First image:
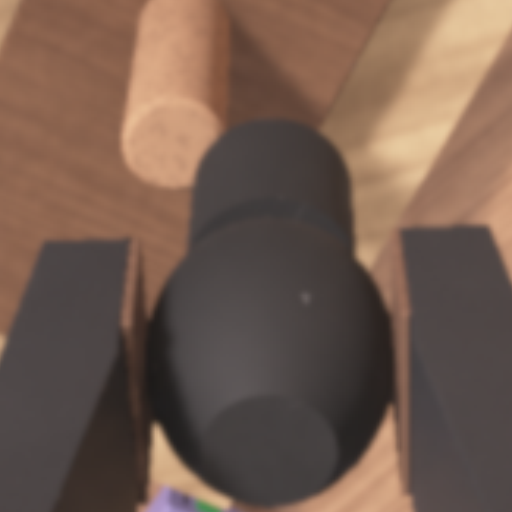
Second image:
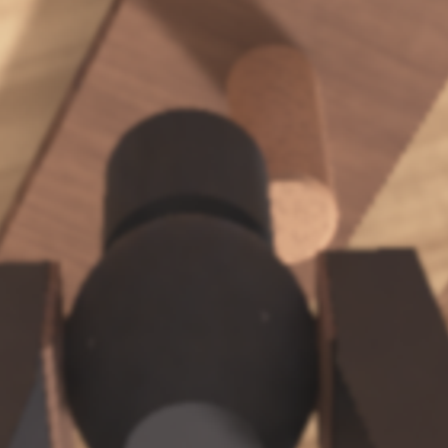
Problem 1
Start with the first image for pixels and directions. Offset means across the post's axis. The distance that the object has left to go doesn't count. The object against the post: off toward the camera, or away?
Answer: away

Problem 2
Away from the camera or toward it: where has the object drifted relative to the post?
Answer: Away from it

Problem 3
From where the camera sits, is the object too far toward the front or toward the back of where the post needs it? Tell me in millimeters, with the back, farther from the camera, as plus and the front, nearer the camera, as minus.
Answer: +4.9 mm

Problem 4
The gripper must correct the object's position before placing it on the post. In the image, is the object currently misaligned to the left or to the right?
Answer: To the right
